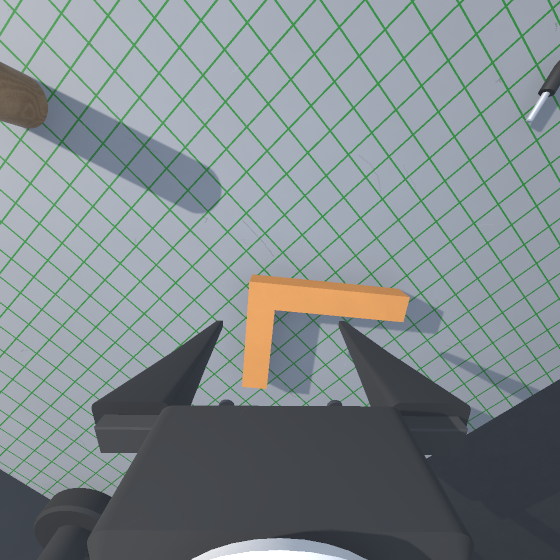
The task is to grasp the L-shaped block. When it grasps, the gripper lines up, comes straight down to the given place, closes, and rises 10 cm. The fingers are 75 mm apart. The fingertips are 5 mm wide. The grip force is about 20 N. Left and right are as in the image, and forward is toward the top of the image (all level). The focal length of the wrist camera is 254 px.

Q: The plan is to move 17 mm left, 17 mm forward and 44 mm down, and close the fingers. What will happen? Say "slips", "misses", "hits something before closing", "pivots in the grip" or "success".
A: hits something before closing
